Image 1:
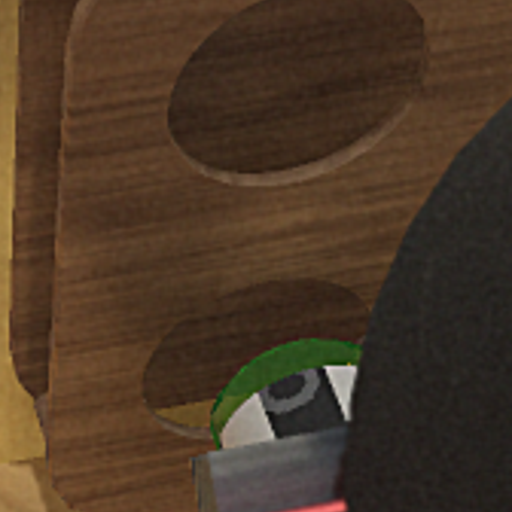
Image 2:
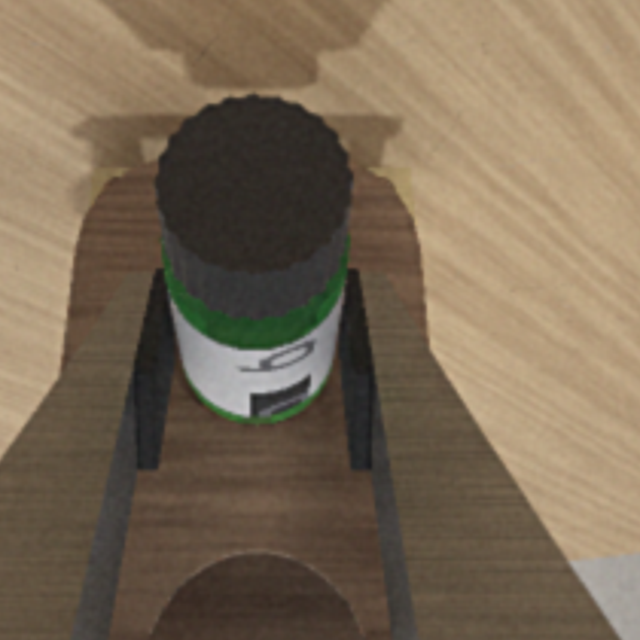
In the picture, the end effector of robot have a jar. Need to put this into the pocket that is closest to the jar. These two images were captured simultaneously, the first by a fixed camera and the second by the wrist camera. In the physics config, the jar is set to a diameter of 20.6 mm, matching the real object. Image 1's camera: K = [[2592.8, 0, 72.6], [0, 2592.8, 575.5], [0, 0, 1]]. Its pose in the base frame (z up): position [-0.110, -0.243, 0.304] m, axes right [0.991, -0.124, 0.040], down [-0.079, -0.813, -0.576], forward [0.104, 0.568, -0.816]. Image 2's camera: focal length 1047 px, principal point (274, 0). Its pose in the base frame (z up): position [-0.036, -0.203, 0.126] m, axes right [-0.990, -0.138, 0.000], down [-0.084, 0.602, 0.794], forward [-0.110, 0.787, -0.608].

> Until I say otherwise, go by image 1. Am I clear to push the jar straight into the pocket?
No. Move the jar 6.7 mm away from the camera. Then slide it straight in.
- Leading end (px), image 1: (291, 388)
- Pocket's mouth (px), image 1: (258, 362)
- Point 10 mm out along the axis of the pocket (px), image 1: (283, 426)
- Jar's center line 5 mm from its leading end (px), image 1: (304, 421)
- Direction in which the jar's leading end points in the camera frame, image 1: [-0.25, -0.79, 0.56]
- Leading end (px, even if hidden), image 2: (257, 349)
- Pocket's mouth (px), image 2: (259, 325)
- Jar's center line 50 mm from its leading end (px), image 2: (254, 182)
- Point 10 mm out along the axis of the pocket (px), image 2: (258, 299)
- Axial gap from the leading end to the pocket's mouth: 10.2 mm
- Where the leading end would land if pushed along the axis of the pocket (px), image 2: (258, 373)
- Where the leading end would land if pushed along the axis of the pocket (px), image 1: (264, 322)
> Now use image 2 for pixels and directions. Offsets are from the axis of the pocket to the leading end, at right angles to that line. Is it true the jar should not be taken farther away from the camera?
No
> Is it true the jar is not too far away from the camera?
Yes
